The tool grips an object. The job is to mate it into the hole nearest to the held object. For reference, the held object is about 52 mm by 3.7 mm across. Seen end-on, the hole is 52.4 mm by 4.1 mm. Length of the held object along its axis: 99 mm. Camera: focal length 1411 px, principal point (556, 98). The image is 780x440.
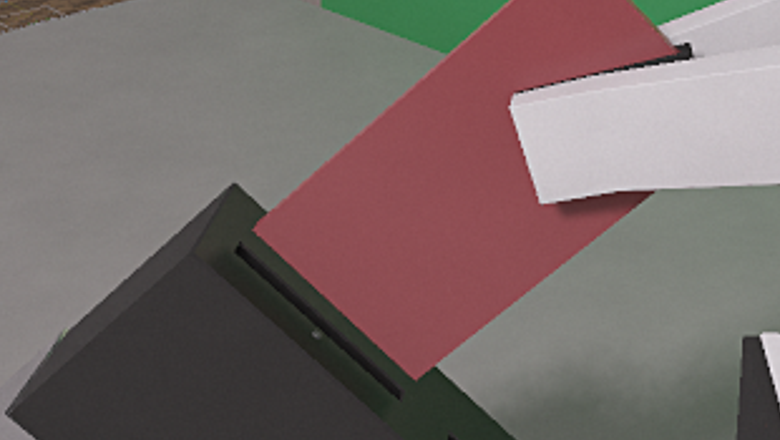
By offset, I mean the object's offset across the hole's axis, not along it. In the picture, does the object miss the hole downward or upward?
It misses upward in the picture.
